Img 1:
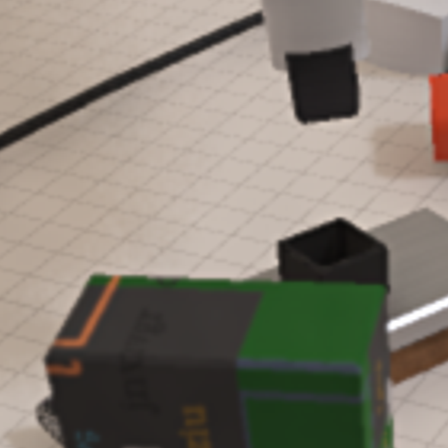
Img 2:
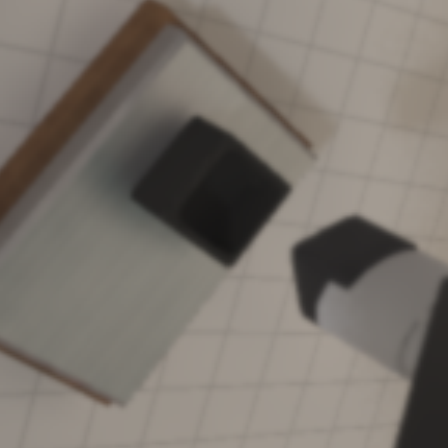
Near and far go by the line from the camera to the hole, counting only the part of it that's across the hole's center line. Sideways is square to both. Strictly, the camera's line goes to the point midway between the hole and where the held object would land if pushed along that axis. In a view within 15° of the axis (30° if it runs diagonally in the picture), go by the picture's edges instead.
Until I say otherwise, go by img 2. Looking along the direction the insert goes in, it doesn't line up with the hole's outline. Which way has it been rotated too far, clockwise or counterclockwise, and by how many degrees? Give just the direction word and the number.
clockwise 34
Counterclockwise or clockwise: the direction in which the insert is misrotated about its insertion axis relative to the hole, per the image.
clockwise
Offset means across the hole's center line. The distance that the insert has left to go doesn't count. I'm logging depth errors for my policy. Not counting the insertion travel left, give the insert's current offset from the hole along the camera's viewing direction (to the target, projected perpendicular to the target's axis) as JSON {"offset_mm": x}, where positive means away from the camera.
{"offset_mm": -1.9}
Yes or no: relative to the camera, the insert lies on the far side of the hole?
No
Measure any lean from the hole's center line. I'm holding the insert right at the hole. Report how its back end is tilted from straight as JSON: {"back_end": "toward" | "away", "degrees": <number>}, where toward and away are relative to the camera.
{"back_end": "away", "degrees": 4}
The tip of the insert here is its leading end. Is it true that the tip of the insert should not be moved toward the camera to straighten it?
Yes
